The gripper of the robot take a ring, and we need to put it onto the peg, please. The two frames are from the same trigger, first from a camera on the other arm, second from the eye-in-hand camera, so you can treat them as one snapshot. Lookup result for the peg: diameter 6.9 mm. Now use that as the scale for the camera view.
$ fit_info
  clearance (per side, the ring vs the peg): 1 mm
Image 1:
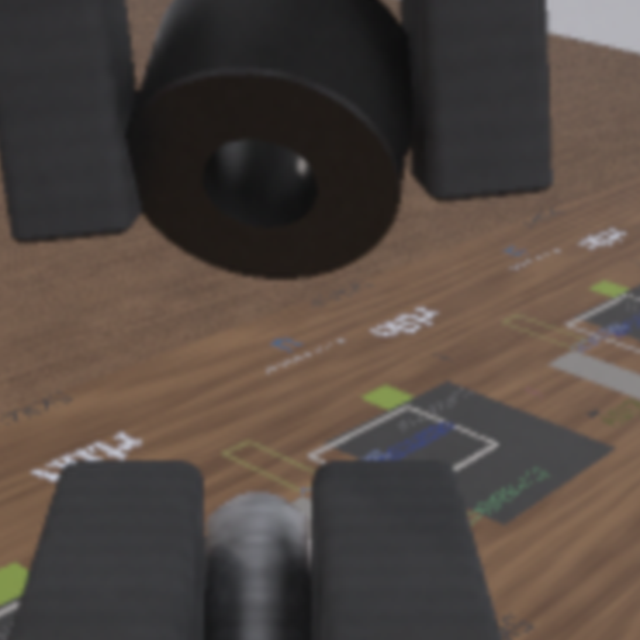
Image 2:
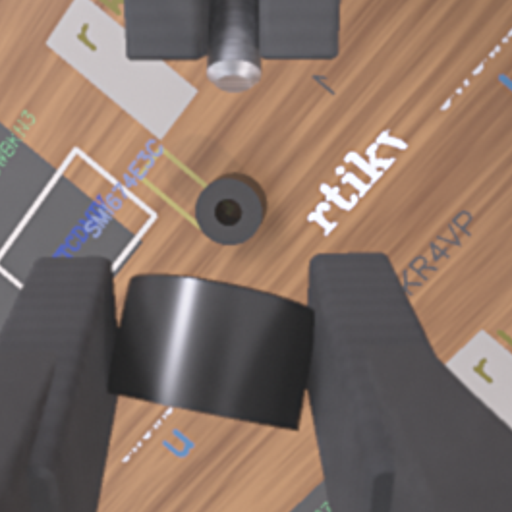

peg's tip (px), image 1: (258, 508)
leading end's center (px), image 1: (259, 185)
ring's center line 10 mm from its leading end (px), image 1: (279, 98)
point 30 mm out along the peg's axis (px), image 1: (259, 166)
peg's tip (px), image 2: (233, 83)
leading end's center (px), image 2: (223, 296)
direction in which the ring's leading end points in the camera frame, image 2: [0.19, -0.96, 0.19]
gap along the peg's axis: 28 mm
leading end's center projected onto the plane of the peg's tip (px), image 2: (233, 81)
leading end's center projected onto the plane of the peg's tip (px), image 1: (258, 504)
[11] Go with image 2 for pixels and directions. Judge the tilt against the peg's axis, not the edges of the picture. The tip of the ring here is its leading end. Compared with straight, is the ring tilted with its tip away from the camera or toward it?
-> It's tilted with its tip toward the camera.
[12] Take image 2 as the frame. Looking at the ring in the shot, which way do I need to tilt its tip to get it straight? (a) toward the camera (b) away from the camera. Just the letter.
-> b
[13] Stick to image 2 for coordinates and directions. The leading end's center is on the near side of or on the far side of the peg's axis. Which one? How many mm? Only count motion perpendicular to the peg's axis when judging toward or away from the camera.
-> near side, 1 mm
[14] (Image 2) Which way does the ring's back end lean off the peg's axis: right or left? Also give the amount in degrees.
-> left, 8 degrees
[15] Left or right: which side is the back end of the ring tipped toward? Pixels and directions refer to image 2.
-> Left
